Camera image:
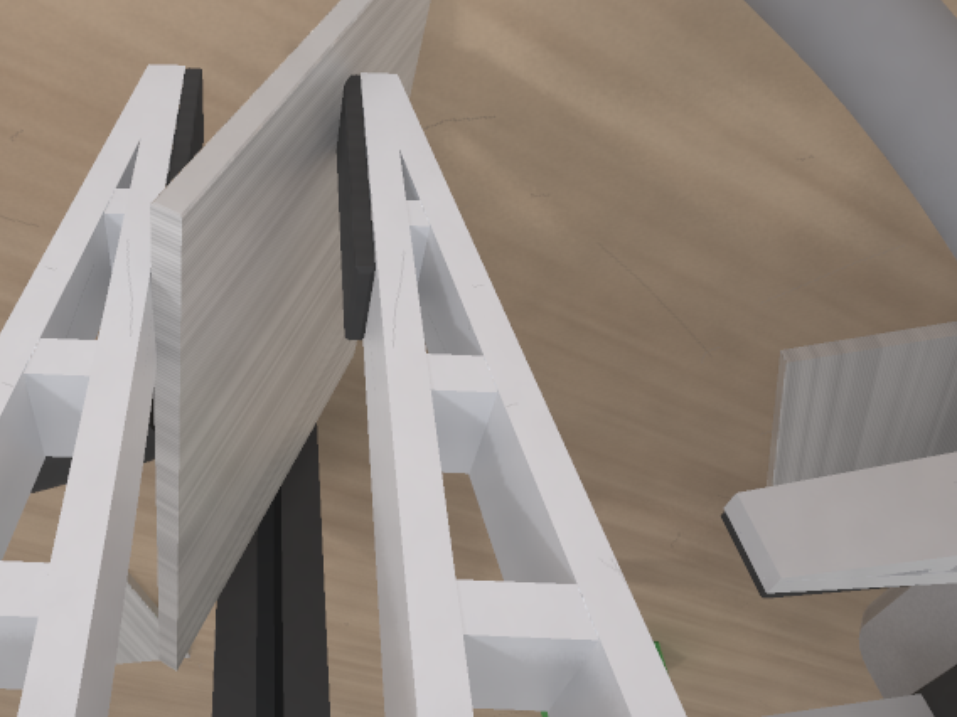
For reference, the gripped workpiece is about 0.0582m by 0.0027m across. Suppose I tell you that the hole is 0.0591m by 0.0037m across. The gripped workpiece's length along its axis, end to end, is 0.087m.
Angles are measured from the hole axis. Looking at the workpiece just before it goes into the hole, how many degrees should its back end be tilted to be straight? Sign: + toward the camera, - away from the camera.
+2°
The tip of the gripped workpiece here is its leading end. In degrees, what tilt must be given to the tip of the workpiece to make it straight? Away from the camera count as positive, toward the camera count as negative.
+2°
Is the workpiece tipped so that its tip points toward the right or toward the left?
Its tip points toward the left.
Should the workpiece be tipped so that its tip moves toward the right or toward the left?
Its tip should move toward the right.
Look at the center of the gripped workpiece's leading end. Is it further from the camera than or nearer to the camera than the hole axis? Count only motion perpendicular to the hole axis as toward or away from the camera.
further
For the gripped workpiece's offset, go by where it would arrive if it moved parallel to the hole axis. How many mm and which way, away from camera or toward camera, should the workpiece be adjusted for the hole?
7.6 mm toward the camera.
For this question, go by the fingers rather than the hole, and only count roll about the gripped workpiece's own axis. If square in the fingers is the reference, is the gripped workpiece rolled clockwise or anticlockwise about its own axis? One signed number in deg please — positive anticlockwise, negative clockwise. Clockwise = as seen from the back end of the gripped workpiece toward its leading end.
-27
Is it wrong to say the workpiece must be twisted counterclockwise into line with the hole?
No
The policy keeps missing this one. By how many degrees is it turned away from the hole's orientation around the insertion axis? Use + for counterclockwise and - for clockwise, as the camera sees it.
-28°
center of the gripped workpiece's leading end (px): x=270, y=486
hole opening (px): x=269, y=545
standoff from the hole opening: 3.2 mm
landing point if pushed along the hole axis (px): x=269, y=495
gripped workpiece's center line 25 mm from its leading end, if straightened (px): x=275, y=399
